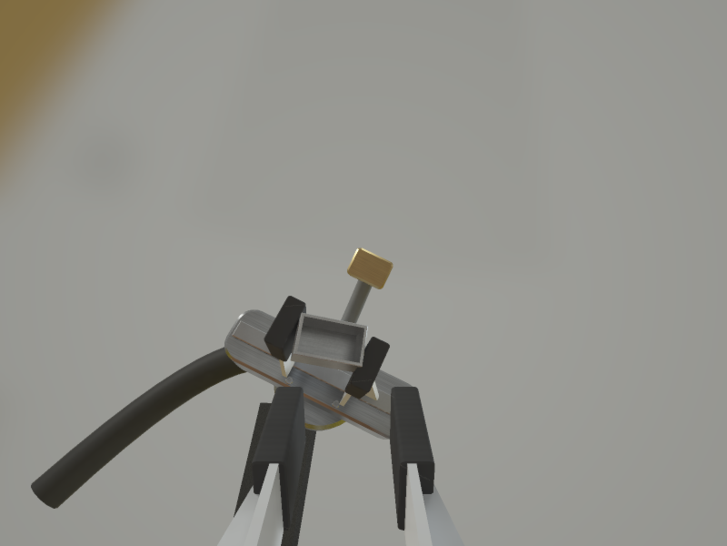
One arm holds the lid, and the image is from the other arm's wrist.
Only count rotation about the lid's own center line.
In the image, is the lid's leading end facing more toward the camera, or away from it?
toward
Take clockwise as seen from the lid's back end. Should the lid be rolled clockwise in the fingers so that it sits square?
no
